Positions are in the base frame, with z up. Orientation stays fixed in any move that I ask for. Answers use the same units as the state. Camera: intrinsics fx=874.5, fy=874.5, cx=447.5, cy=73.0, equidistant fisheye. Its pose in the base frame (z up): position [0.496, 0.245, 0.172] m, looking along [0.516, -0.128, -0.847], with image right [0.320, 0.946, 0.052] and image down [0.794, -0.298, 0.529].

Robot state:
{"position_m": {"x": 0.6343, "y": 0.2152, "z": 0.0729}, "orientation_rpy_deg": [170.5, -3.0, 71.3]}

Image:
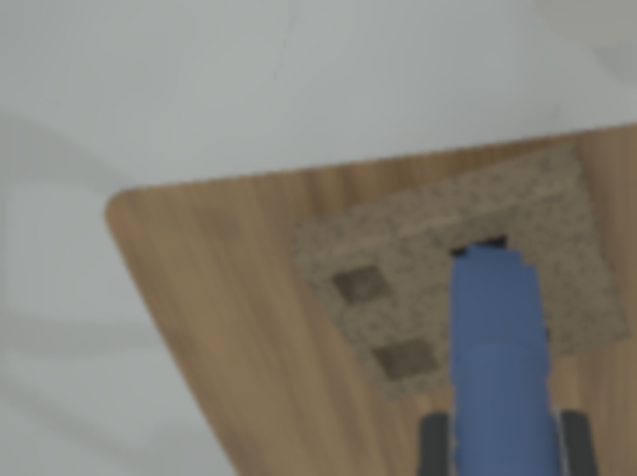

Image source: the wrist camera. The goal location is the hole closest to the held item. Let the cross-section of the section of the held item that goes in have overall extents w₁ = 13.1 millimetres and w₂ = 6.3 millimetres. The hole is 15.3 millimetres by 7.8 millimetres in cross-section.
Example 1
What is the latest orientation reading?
[170.5, -3.0, 71.3]
